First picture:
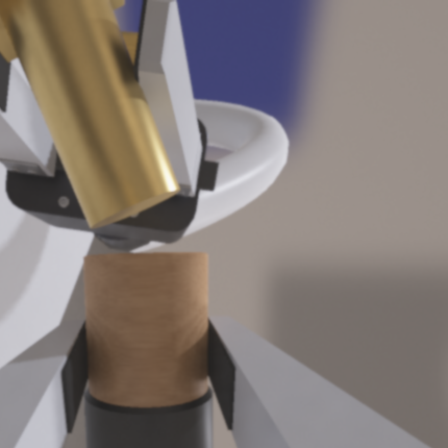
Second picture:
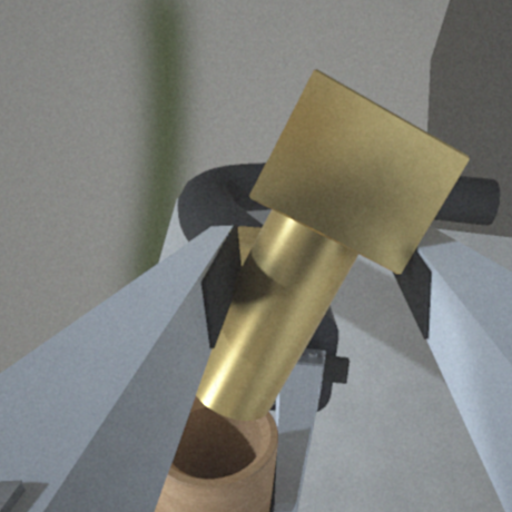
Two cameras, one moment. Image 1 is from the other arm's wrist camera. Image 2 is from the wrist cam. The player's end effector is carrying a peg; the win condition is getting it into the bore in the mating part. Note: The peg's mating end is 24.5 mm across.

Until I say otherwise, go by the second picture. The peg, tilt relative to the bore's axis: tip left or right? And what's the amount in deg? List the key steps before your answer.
Tip at (231, 385)
50 mm back along its center line: (319, 224)
If it were straight, that would be at (246, 205)
The difference has a component of 74.5 px right
At about 4.1 px/mm, that's 74.5 / 4.1 = 18.2 mm
Its rear end leans asin(18.2 / 50) = 21° that way, so its tip points left
=> 21° left

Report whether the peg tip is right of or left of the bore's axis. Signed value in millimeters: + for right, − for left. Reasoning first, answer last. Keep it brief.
Tip at (231, 385), bore at (216, 432)
Gap along the axis ≈ 11.2 mm
Pushed straight in, it lands at (228, 420)
Its miss has a component of 10.8 px right
Scale that way ≈ 3.77 px/mm
Offset = 10.8 / 3.77 = 2.9 mm
=> 2.9

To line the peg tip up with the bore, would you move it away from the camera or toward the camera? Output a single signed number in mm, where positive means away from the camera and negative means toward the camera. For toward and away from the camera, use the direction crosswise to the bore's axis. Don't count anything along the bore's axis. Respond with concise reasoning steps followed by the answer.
The second picture: tip at (231, 385), bore at (216, 432)
The first picture: tip at (134, 209), bore at (145, 254)
Let g be the gap along the axis, d the offset away from the second picture's camera, and s the offset to the right in the second picture
s ≈ 2.9 mm
In the second picture it looks 11.2 mm out along the axis: 0.74 g + 0.68 d - 0.01 s = 11.2
In the first picture it looks 11.3 mm out along the axis: 1.0 g + 0.03 d = 11.3
Solving: g = 11.2 mm, d = 4.4 mm
=> -4.4

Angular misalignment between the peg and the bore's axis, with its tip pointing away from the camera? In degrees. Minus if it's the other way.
-1
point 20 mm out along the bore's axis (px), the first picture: (143, 177)
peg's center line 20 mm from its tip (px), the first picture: (103, 130)
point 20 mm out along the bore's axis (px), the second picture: (221, 366)
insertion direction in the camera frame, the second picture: [-0.13, 0.96, 0.26]
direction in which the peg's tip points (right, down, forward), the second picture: [-0.47, 0.87, 0.16]
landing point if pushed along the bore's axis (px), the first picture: (136, 254)
